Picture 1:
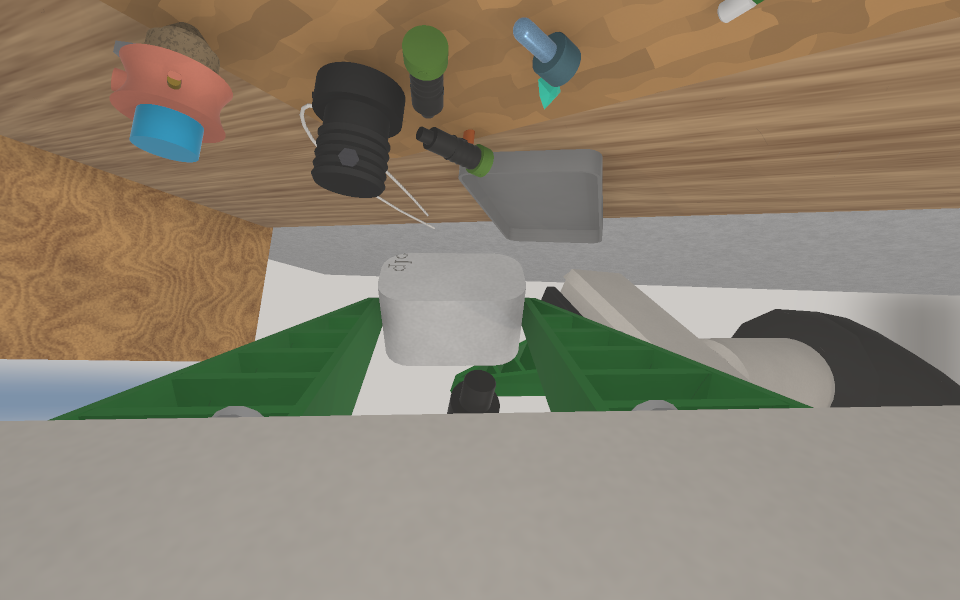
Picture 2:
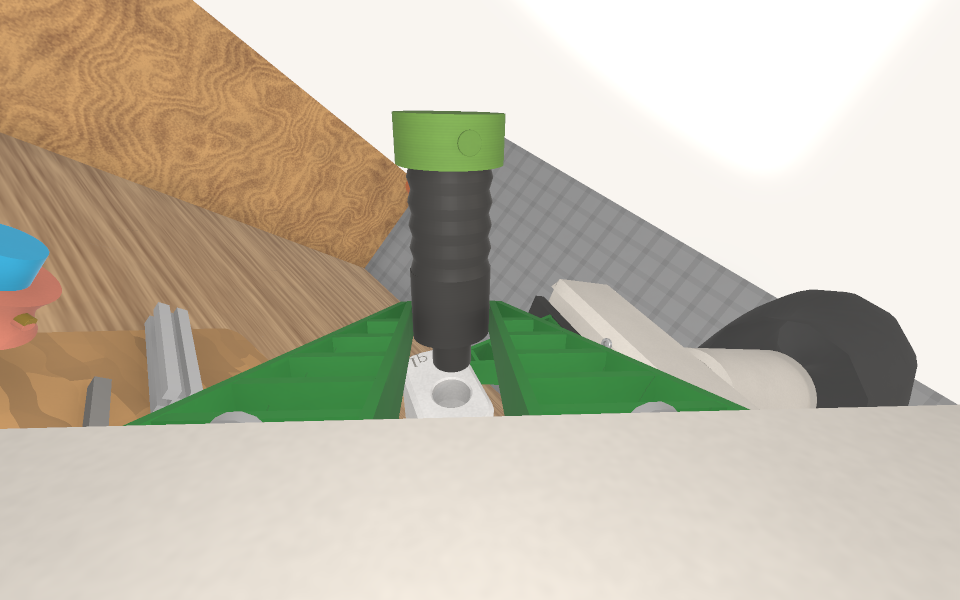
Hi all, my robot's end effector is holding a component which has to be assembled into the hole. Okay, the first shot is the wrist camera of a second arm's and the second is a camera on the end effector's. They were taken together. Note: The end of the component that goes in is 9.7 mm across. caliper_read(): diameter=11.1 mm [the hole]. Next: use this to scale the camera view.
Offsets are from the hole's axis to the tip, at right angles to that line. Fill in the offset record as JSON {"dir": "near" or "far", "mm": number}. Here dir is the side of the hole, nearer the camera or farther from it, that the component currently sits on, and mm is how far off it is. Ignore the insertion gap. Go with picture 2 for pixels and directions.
{"dir": "near", "mm": 5.0}
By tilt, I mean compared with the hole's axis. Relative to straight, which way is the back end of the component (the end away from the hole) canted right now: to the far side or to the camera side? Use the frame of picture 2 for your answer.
Far side
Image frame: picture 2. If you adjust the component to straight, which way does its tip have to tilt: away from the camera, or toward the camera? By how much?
Away from the camera, 9 degrees
